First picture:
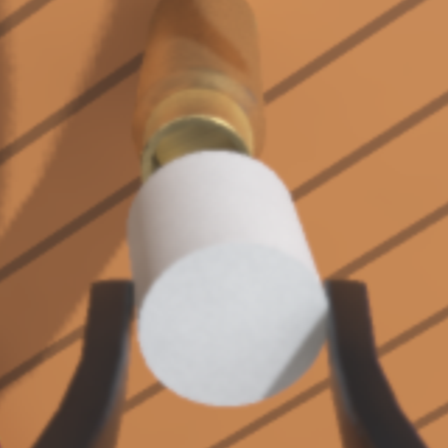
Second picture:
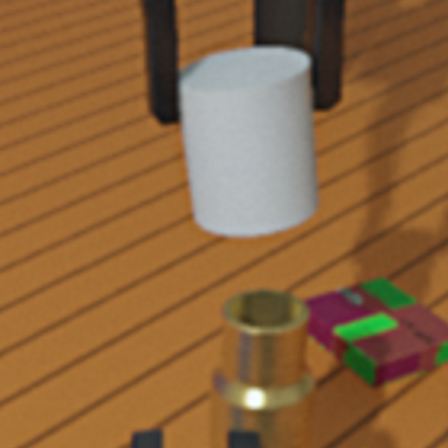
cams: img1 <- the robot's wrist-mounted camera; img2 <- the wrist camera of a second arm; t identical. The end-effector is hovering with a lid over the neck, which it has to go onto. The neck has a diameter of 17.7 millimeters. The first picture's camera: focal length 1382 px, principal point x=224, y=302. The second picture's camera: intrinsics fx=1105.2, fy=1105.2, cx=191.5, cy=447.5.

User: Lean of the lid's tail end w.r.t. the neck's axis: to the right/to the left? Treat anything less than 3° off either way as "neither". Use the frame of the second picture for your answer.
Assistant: left
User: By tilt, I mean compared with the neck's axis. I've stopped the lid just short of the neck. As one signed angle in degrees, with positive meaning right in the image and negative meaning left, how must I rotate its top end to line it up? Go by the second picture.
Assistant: 7°
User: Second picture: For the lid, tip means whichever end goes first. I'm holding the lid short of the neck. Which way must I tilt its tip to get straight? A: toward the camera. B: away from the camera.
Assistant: B
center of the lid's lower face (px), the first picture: x=211, y=227
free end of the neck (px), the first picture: x=196, y=170
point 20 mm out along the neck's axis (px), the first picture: x=194, y=220
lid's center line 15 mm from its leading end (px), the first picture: x=223, y=280
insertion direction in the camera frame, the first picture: [0.00, -0.45, 0.89]
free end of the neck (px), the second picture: x=265, y=309
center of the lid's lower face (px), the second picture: x=256, y=209
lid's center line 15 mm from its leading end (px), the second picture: x=248, y=133
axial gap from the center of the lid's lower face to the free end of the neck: 22 mm
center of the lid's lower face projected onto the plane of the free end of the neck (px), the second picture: x=253, y=310
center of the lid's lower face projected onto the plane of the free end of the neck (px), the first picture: x=212, y=170
